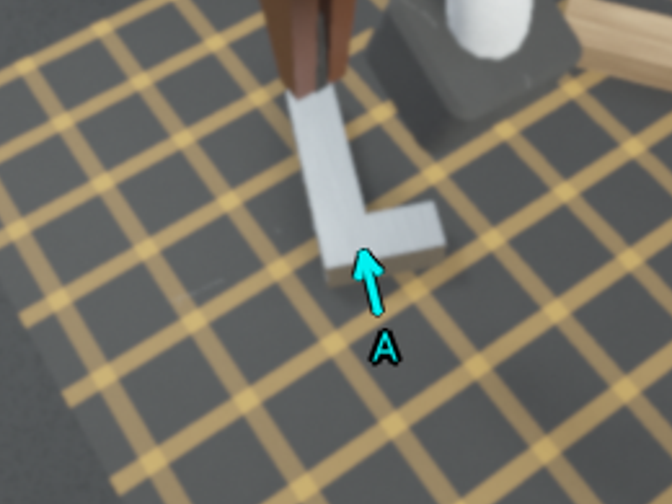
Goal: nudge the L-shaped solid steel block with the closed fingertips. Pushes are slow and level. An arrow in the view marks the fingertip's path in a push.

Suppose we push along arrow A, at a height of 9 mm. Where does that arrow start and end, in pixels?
From [377, 311] to [363, 254]

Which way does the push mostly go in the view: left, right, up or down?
up

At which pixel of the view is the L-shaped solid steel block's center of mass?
[347, 194]

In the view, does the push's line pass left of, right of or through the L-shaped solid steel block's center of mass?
Through it

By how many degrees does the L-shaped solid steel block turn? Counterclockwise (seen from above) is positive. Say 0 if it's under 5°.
0
